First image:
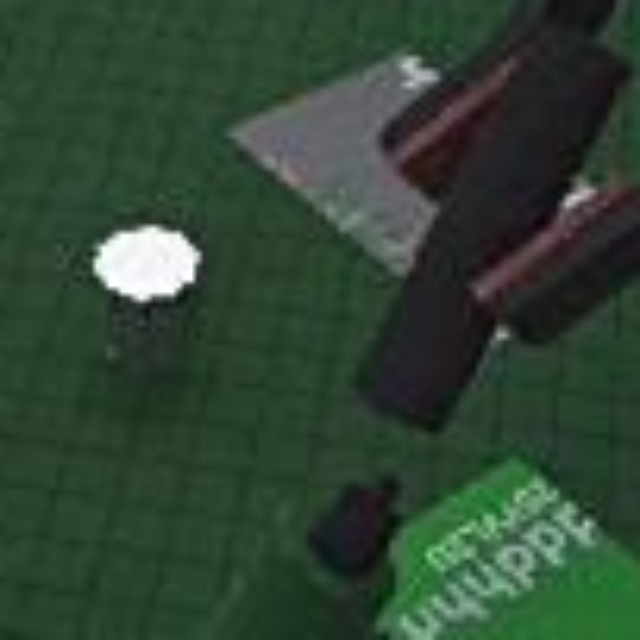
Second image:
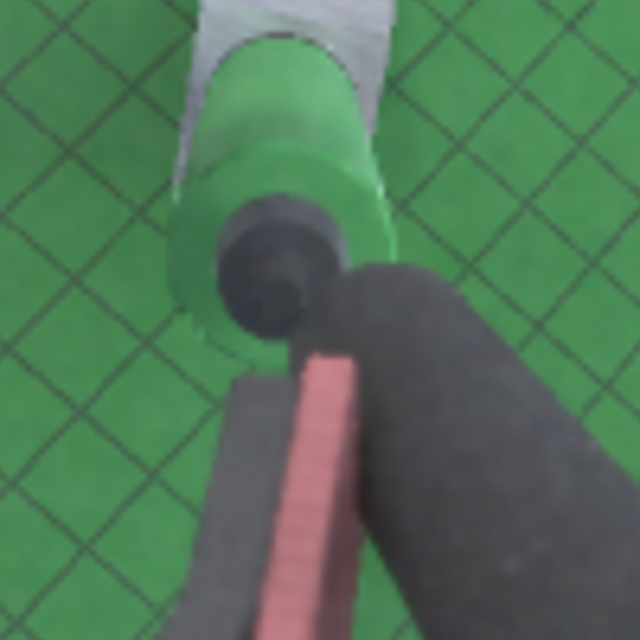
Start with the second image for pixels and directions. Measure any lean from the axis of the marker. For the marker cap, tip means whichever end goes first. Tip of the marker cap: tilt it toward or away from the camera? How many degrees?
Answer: Away, 3°

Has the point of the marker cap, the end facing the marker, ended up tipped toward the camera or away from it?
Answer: Toward the camera

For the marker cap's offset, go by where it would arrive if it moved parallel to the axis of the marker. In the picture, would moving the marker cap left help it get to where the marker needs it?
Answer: Yes

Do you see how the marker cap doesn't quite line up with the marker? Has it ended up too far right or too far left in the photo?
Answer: It's ended up too far right.

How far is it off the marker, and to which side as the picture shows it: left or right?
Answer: 6.6 mm to the right

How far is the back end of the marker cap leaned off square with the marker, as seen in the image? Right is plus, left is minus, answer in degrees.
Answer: 9°

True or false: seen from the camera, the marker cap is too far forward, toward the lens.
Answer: False

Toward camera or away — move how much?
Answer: 2.7 mm toward the camera.
